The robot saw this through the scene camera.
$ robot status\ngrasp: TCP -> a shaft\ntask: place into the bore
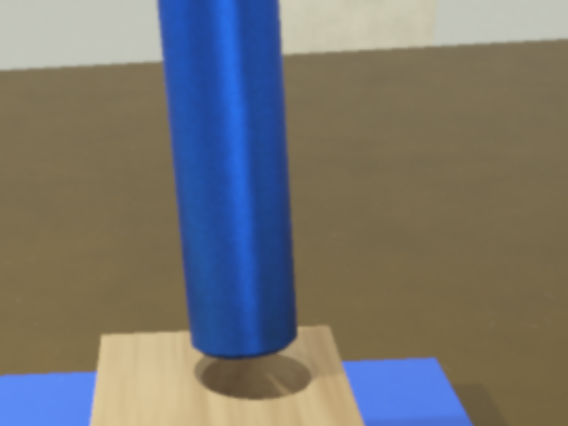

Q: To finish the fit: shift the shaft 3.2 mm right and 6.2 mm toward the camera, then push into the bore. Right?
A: No. Swing the shaft's back end 4° right and 9° toward the camera, pivoting on its tip. Then make that move, and slide it straight in.
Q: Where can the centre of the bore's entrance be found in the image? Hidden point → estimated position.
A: (256, 369)
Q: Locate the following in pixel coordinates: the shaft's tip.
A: (244, 345)
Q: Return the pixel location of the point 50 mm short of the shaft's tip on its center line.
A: (230, 159)
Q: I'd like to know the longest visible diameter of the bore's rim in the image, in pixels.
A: 110 px
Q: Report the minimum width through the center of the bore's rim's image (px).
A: 50 px
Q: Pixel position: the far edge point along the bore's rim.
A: (255, 345)
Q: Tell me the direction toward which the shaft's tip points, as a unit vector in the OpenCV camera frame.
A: [0.09, 0.92, 0.38]
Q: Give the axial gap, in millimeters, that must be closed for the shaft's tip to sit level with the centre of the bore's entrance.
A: 4.5 mm
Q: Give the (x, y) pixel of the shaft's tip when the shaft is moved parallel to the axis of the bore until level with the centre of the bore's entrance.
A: (244, 359)
